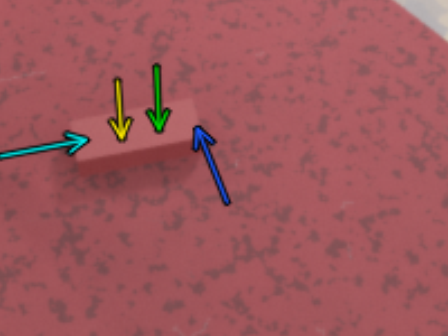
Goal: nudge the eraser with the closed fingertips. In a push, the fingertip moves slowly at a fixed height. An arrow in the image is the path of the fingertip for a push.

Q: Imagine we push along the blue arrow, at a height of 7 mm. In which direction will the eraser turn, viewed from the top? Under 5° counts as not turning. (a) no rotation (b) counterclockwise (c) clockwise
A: b
